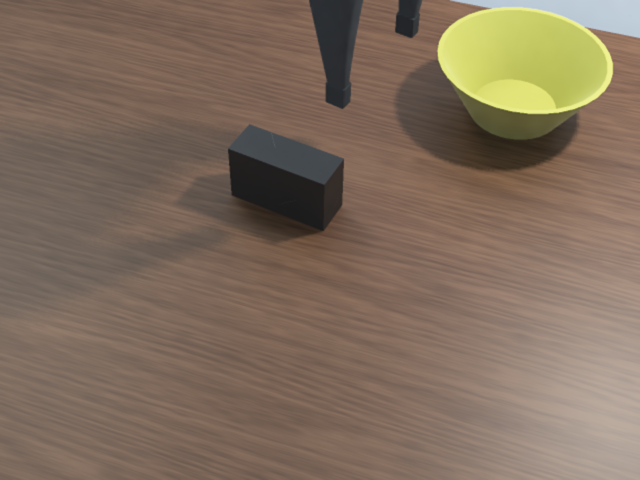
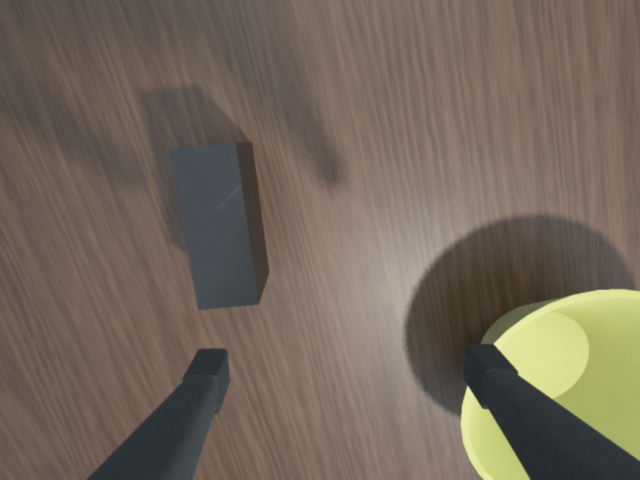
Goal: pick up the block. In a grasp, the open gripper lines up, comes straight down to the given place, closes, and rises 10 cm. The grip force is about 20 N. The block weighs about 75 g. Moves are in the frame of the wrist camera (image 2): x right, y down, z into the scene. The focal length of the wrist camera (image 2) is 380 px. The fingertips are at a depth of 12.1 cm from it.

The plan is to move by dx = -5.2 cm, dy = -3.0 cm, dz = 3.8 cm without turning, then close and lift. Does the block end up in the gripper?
No.

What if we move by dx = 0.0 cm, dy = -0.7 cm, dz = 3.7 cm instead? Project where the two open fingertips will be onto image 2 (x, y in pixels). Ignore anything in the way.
[250, 318] and [430, 315]

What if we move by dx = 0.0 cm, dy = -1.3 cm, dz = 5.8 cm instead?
[258, 298] and [417, 295]

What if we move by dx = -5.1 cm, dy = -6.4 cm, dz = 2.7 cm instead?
[115, 179] and [307, 177]
